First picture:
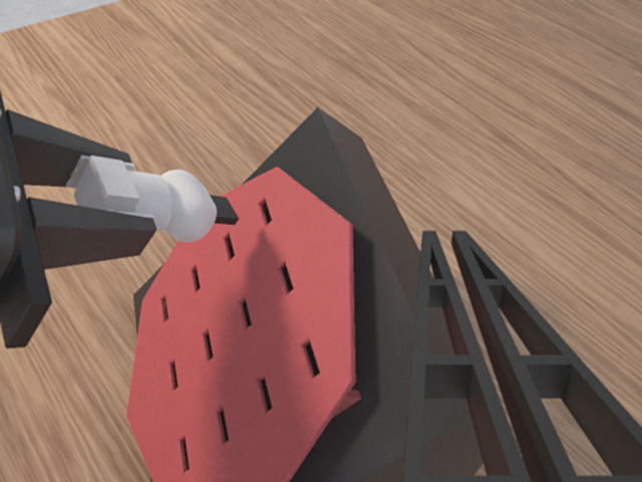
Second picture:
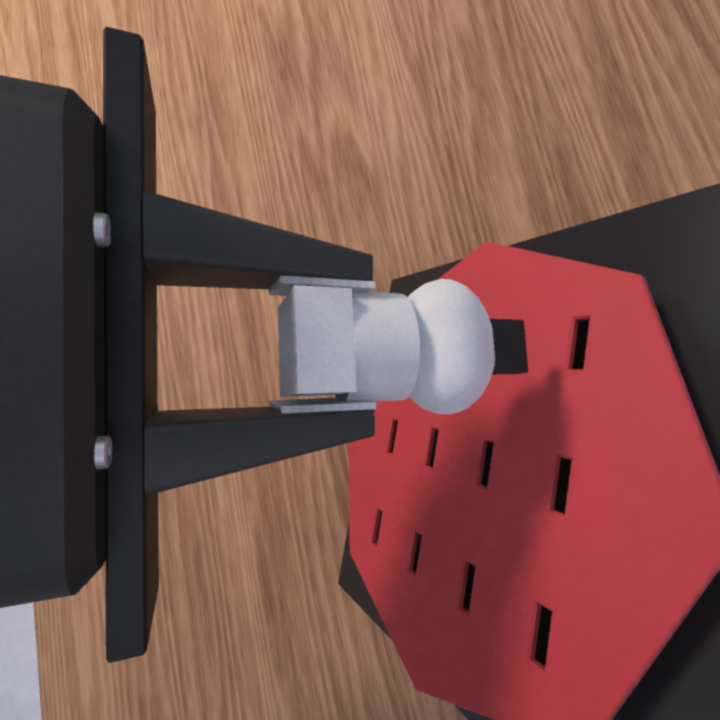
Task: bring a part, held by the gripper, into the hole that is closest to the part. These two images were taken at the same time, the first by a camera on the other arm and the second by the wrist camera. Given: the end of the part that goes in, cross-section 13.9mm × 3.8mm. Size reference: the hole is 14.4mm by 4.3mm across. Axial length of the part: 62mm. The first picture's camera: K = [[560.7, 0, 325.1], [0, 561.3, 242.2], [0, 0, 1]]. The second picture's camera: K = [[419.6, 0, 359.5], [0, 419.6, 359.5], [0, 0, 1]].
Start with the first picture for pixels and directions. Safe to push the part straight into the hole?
Not yet. Tilt the part's tail end 13.8° toward the top of the picture and 5.2° away from the viewer, pivoting on its tip. Twist it 5.8° clockwise, as seen from its tail end. Shift the part 5.8 mm toward the top of the picture and 2.0 mm away from the viewer. Then guide it straight in.

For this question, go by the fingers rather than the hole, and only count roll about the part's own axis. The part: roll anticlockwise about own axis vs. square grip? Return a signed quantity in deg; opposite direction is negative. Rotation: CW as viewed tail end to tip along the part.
5.8
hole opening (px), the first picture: (264, 211)
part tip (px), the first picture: (231, 211)
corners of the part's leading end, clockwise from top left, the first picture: (227, 197), (239, 218), (235, 224), (223, 203)
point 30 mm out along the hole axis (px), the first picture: (211, 187)
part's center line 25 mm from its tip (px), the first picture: (180, 205)
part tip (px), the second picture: (521, 347)
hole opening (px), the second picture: (577, 343)
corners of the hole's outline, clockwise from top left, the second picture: (573, 318), (588, 317), (581, 369), (567, 368)
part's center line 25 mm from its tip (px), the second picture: (438, 346)
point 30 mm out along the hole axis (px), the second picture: (502, 315)
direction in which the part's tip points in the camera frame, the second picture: [0.93, -0.01, 0.36]
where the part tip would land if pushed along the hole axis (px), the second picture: (563, 360)
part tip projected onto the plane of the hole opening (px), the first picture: (261, 224)

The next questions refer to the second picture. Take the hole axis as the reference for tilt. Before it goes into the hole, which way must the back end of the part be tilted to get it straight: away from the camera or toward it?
The back end must be tilted 4.5° toward the camera.

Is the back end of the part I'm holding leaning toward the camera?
No.
